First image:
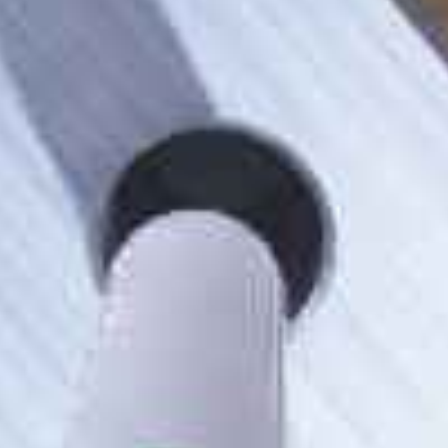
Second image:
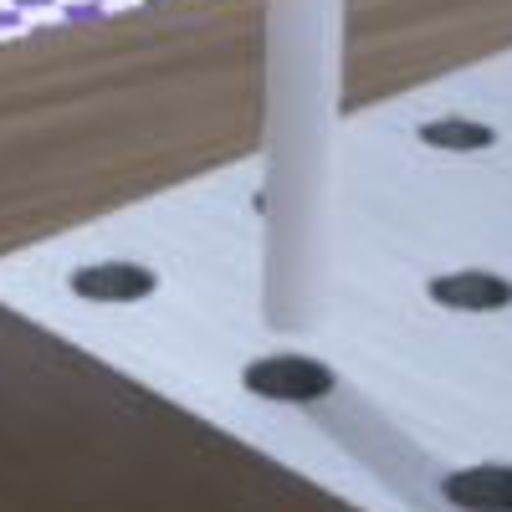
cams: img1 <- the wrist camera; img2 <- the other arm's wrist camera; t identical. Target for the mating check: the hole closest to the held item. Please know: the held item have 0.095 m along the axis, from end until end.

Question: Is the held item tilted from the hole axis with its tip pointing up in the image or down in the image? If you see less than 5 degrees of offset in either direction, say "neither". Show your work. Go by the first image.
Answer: Tip at (196, 296)
20 mm back along its center line: (184, 393)
If it were straight, that would be at (180, 394)
The difference has a component of 0.3 px up in the image
At about 24.02 px/mm, that's 0.3 / 24.02 = 0.0 mm
Its back end leans asin(0.0 / 20) = 0° that way
So: neither
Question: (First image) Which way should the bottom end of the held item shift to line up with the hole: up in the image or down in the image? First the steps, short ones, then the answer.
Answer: Tip at (196, 296), hole at (211, 243)
Gap along the axis ≈ 7.3 mm
Pushed straight in, it lands at (200, 267)
Its miss has a component of 24.2 px down in the image
Scale that way ≈ 19.67 px/mm
Offset = 24.2 / 19.67 = 1.2 mm
So: up
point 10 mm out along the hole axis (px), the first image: (205, 282)
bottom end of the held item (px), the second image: (295, 320)
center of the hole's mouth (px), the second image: (289, 376)
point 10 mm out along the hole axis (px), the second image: (292, 305)
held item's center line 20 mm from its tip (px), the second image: (300, 171)
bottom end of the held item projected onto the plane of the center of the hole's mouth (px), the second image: (293, 371)
